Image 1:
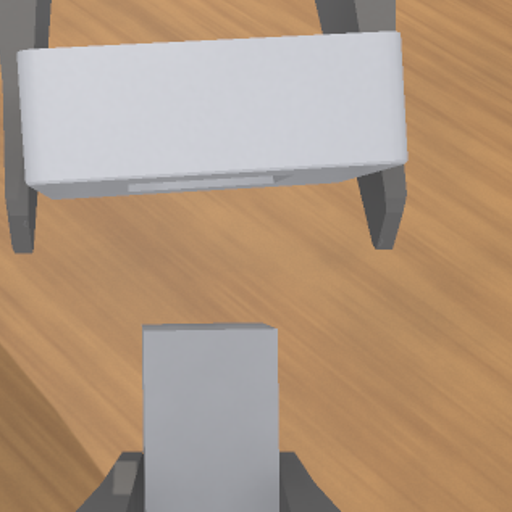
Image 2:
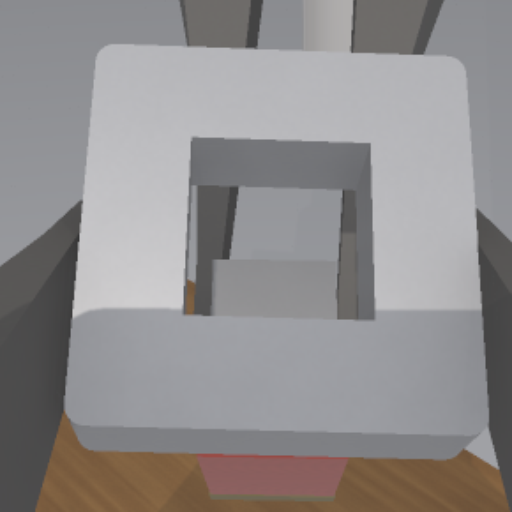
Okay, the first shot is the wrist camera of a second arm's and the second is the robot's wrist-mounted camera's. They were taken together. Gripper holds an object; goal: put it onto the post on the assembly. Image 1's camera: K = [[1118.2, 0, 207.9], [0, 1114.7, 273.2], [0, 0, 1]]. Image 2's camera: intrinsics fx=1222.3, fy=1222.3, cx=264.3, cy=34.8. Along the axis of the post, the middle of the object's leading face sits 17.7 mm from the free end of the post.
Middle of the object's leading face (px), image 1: (206, 183)
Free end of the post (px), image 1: (206, 326)
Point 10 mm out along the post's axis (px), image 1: (205, 246)
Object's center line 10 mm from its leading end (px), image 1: (201, 102)
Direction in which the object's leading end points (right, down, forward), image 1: [0.06, 1.00, 0.03]
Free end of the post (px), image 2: (273, 321)
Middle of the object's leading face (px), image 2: (273, 267)
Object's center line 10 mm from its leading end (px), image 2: (278, 238)
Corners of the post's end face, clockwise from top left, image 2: (213, 259), (336, 260), (337, 387), (208, 384)
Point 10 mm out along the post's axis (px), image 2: (274, 300)
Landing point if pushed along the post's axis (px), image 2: (272, 307)
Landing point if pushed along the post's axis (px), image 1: (208, 327)
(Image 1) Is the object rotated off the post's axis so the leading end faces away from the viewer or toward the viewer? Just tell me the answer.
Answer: Away
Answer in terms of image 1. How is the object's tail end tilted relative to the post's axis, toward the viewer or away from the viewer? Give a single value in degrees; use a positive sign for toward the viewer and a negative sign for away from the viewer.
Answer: 2
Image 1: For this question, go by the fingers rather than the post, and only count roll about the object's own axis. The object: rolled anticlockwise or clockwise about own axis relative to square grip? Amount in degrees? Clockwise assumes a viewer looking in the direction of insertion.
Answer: 0°
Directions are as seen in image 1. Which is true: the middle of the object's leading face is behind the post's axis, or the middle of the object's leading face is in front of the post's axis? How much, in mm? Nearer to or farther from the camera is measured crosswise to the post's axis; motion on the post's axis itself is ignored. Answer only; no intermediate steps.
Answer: In front, 1.8 mm
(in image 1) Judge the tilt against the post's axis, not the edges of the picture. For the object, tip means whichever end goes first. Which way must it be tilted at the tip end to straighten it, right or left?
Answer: left
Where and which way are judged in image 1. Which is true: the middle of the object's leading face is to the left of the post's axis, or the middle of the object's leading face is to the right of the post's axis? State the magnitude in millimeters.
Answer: Right, 0.3 mm
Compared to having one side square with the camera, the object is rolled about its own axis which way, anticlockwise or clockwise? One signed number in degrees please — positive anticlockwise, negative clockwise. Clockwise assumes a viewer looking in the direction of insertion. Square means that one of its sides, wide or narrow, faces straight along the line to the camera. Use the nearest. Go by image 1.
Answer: 4
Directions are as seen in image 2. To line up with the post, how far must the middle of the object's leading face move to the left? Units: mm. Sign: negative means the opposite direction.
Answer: -0.1
